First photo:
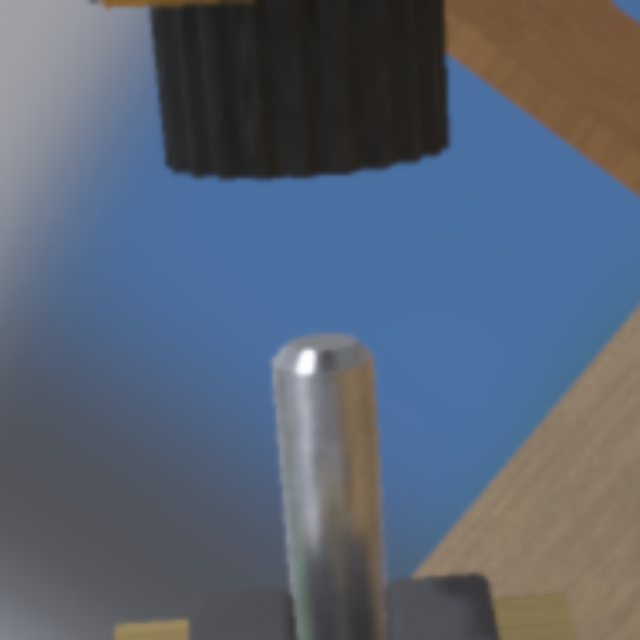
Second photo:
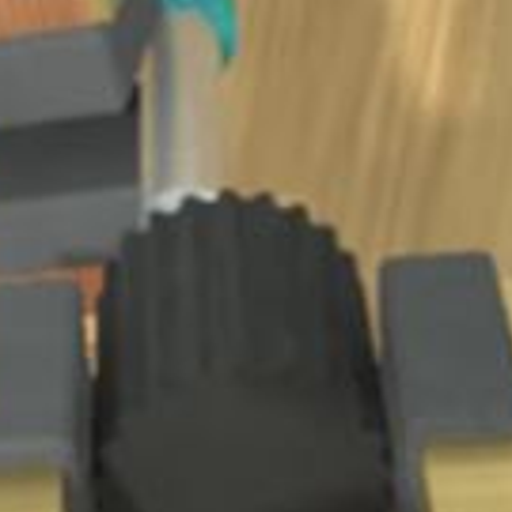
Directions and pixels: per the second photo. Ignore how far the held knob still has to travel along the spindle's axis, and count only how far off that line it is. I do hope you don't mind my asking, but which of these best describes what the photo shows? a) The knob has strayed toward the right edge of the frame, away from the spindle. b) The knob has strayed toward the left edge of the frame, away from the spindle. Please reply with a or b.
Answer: a
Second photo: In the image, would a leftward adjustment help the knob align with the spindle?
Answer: Yes
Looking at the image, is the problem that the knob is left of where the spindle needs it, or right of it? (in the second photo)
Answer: It's right of it.
